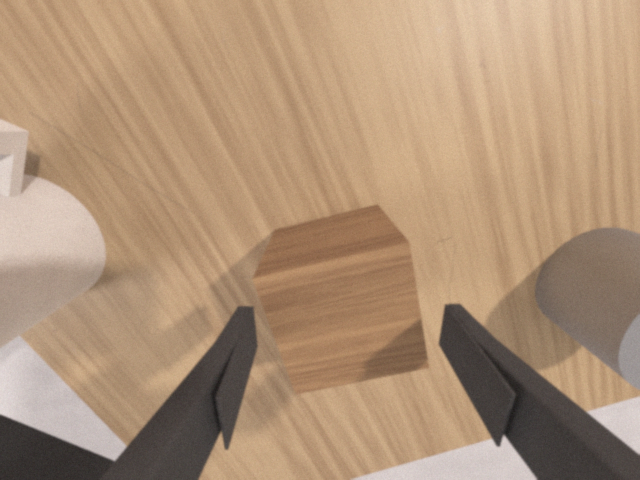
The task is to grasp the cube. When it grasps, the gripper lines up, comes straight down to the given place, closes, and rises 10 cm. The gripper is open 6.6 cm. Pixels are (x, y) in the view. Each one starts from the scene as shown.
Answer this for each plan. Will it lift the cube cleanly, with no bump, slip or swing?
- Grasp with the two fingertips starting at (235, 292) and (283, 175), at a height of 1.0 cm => No.
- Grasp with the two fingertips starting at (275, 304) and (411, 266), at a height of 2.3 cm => Yes.
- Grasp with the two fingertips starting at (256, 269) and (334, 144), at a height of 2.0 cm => No.
